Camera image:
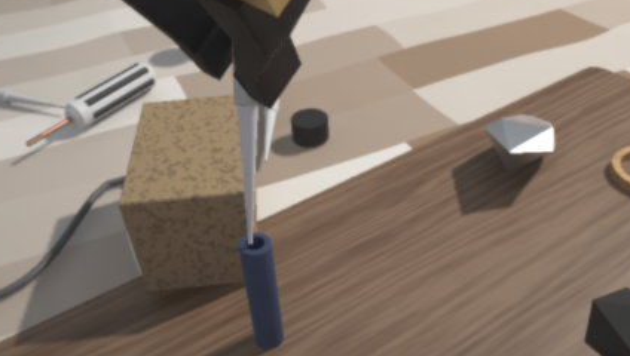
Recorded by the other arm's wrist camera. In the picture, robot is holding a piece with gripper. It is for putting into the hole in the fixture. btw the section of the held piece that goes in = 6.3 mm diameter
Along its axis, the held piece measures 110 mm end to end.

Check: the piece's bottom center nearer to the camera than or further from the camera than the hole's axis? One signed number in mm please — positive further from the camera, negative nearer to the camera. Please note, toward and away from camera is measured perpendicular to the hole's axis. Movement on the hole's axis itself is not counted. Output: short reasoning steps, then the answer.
Bottom at [250, 243], hole at [254, 243]
Gap along the axis ≈ 1.2 mm
Pushed straight in, it lands at [250, 246]
Its miss has a component of 2.3 px nearer to the camera
Scale that way ≈ 2.03 px/mm
Offset = 2.3 / 2.03 = 1.1 mm
Answer: -1.1
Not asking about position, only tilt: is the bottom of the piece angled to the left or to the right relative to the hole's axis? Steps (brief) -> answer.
Bottom at [250, 243]
50 mm back along its center line: [247, 95]
If it were straight, that would be at [229, 113]
The difference has a component of 21.1 px to the right
At about 3.48 px/mm, that's 21.1 / 3.48 = 6.1 mm
Its back end leans asin(6.1 / 50) = 7° that way, so its bottom points to the left
Answer: Left
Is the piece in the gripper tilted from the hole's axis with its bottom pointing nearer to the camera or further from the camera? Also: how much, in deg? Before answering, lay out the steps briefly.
If it were straight, the piece would be seen about 47° from end-on
It's seen about 61° from end-on
Its back end leans 61 - 47 = 14° further from the camera, so its bottom points nearer to the camera
Answer: Nearer, 14 deg
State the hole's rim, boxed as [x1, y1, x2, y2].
[244, 236, 264, 250]
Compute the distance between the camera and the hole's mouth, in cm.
20.2 cm
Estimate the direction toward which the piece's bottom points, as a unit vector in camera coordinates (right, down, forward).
[-0.02, 0.90, 0.44]
